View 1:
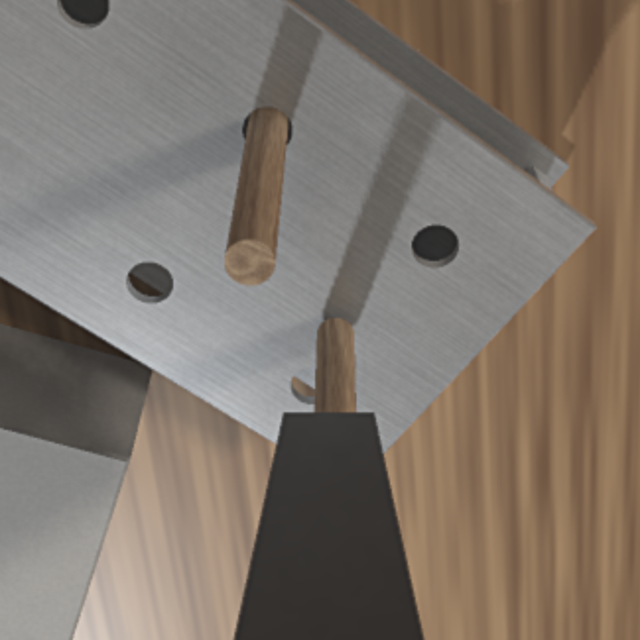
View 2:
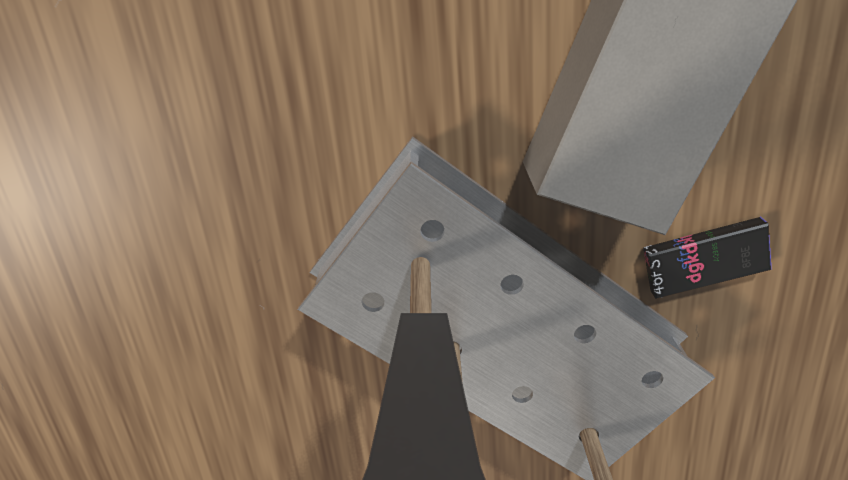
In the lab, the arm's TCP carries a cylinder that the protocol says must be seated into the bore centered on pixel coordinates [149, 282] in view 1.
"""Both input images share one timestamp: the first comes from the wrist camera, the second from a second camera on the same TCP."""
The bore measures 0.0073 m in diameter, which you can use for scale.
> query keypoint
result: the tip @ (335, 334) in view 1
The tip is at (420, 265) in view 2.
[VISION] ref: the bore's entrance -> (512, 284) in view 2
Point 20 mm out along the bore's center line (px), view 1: (130, 349)
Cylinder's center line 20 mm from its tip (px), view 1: (335, 401)
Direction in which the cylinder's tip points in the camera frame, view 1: [0.01, -0.43, 0.90]
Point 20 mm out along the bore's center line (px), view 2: (521, 320)
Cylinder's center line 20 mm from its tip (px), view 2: (420, 302)
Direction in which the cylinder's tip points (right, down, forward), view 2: [-0.01, -0.47, 0.88]
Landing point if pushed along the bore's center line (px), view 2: (420, 262)
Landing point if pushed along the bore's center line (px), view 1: (335, 328)

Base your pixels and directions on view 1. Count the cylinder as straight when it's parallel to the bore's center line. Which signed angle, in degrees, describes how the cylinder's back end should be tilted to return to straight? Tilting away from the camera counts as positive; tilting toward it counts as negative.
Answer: +2°

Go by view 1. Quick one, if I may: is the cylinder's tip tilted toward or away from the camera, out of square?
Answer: Away

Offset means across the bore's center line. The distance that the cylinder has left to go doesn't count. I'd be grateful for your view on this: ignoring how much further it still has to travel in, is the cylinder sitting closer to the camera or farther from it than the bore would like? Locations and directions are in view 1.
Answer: farther

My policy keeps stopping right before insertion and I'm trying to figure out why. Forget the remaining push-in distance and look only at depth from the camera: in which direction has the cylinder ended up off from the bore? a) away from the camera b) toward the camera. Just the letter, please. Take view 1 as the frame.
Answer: a
